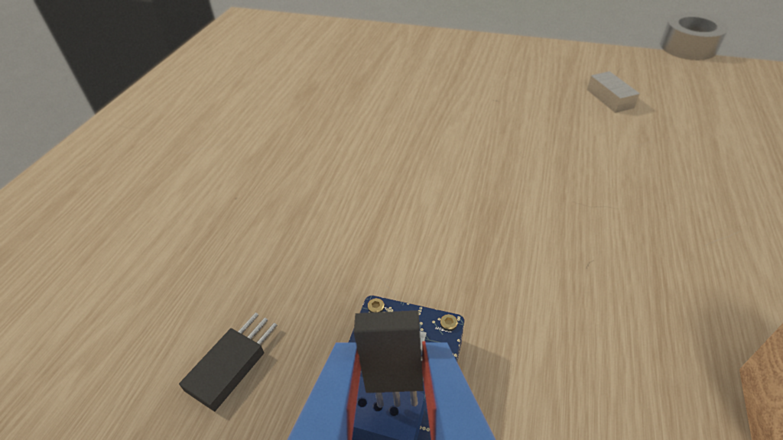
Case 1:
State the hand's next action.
Tilt the gripped pin connector's rear end 2° right and 7° closer to the camera, pivoting on its tip. Twist it 16° clockwise, as seen from its rear end. Move the gripped pin connector 6 mm left and 1 mm farther from the camera. Then slide it straight in.

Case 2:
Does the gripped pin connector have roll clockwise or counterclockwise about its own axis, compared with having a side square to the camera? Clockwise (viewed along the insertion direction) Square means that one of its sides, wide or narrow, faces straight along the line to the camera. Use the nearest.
Clockwise

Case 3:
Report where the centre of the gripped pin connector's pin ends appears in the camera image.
(397, 404)

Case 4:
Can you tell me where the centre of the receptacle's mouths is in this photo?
(378, 406)

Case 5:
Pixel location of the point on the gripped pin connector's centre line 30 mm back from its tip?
(389, 342)

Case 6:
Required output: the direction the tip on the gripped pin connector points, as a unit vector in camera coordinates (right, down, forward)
[0.08, 0.77, 0.63]

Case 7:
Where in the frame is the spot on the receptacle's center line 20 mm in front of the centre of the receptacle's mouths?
(374, 375)

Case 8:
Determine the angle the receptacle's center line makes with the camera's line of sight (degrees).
24°

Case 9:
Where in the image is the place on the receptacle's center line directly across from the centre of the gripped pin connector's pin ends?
(377, 402)

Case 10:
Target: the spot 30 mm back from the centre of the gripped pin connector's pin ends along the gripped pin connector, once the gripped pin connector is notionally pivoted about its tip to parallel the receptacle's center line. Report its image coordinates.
(395, 353)

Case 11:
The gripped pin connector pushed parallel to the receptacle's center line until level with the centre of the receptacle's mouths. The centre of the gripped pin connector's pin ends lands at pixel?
(397, 407)
